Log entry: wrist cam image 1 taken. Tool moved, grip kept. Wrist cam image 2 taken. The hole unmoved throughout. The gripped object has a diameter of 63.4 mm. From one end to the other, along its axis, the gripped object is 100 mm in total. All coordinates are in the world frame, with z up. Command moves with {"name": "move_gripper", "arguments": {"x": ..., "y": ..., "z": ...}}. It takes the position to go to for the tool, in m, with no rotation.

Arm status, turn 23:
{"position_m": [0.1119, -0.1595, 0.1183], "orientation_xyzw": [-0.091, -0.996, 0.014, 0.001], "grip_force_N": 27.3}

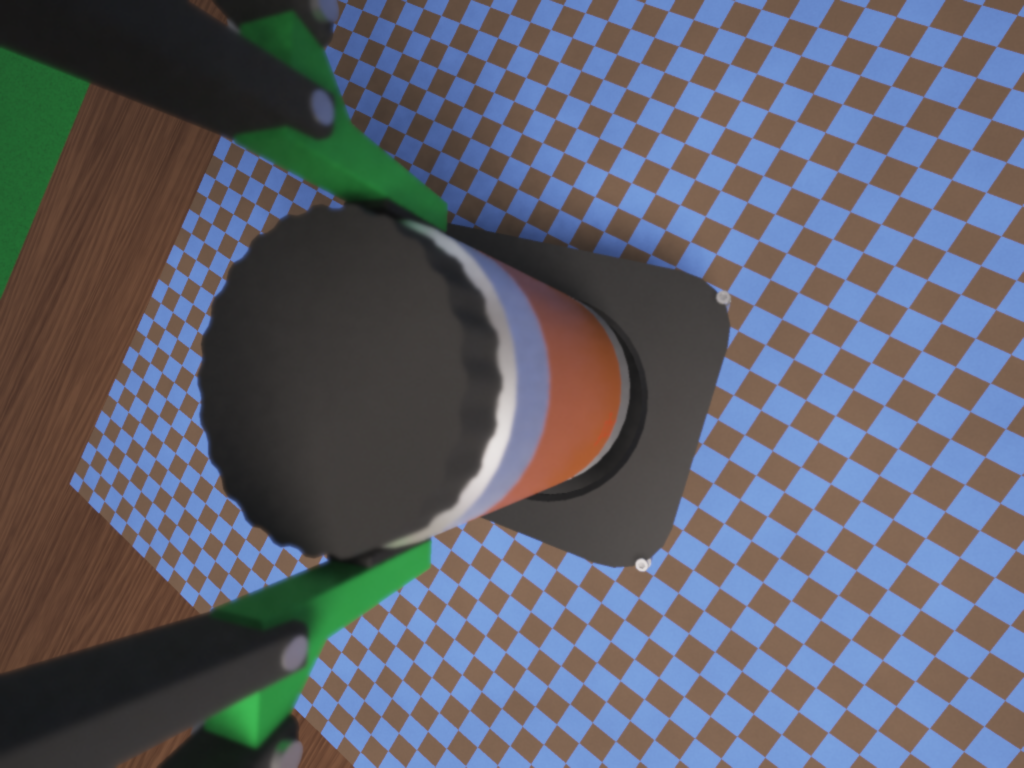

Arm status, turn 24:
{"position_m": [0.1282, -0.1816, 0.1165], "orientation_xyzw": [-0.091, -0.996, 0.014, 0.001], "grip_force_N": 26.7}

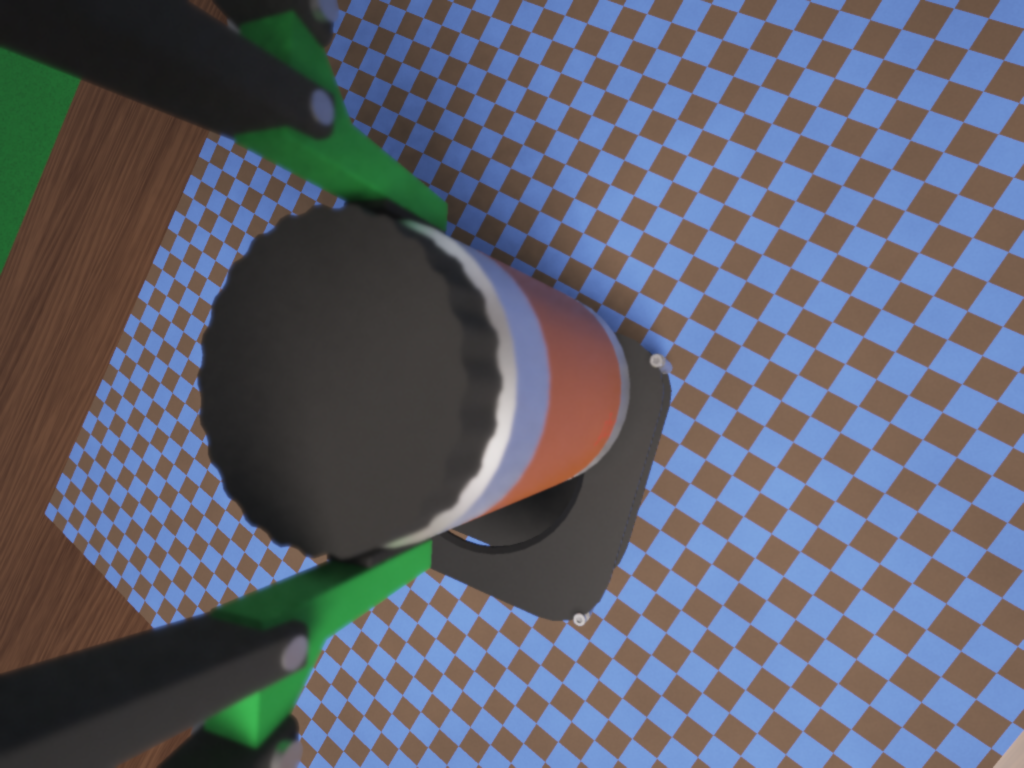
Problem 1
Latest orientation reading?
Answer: [-0.091, -0.996, 0.014, 0.001]
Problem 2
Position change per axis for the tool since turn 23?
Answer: [0.0163, -0.0221, -0.0018]
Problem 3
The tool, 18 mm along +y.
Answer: {"name": "move_gripper", "arguments": {"x": 0.1282, "y": -0.1636, "z": 0.1165}}
